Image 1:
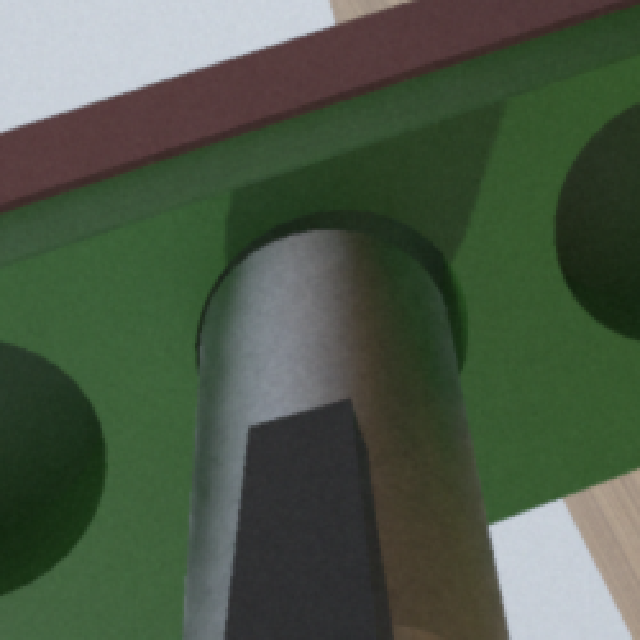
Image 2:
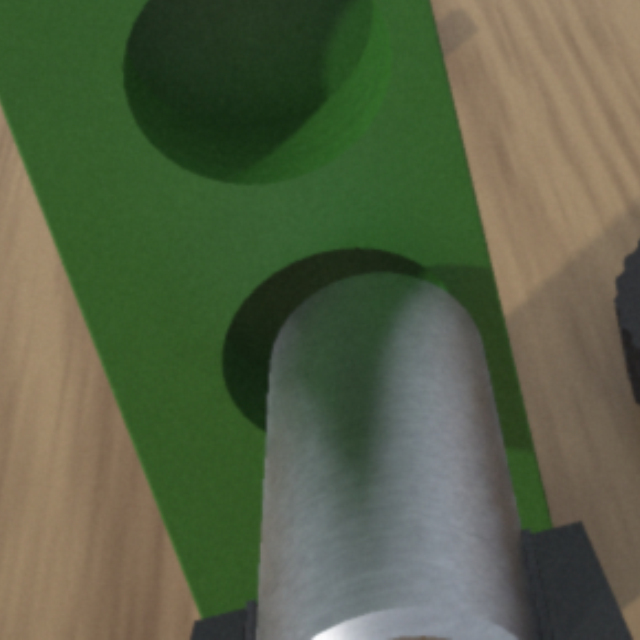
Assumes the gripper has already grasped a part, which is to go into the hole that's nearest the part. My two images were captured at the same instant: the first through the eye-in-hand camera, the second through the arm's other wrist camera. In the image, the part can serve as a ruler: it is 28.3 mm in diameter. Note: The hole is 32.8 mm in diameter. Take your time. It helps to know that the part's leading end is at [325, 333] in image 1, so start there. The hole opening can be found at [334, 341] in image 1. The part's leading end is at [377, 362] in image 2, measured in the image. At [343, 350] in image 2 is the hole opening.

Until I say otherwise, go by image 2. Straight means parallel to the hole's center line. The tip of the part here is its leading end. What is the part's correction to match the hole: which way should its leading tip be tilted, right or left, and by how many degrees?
Left, 6 degrees

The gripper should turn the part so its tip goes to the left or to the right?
So the tip goes to the left.

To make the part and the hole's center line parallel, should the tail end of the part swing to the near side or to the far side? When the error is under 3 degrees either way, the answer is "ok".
Far side

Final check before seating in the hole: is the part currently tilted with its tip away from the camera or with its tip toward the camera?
It is tilted with its tip 7° away from the camera.

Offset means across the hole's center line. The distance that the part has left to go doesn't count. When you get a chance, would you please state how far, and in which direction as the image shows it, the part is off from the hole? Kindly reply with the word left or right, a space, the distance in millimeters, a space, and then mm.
right 4.0 mm

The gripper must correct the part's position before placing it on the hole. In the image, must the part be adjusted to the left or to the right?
To the left

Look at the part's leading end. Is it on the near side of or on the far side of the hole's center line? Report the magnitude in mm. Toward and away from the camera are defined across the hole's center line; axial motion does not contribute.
0.9 mm to the near side

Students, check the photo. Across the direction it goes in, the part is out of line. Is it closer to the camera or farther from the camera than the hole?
Closer
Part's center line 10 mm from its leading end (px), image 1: [328, 383]
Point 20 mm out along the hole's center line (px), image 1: [361, 422]
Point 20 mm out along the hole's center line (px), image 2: [366, 449]
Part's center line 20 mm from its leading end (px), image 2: [384, 452]
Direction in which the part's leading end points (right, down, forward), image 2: [-0.11, -0.29, 0.95]
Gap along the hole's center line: 5.4 mm
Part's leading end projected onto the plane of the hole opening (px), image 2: [371, 337]
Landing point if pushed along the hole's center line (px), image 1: [319, 313]

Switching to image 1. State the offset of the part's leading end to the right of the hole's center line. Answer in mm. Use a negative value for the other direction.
-0.7

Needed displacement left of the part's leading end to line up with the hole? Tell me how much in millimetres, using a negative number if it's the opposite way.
-0.7
